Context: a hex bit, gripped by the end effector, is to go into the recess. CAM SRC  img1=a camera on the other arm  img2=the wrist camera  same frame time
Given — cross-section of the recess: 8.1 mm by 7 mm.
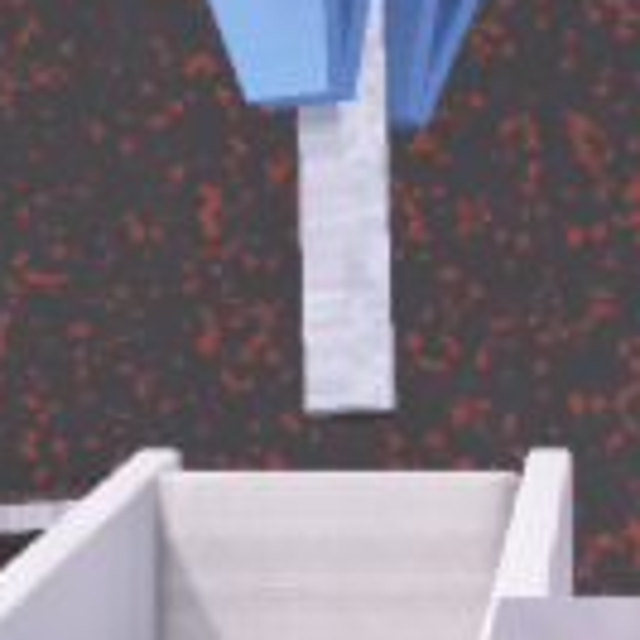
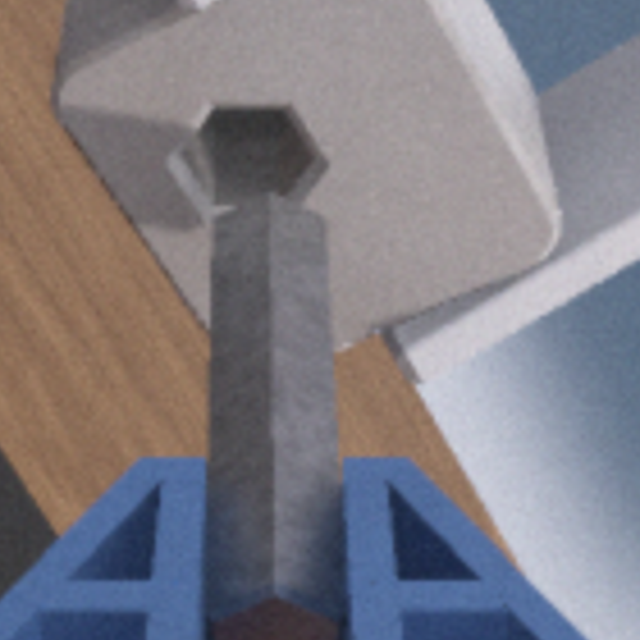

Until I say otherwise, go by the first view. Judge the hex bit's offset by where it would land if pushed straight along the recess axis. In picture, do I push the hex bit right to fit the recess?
Yes
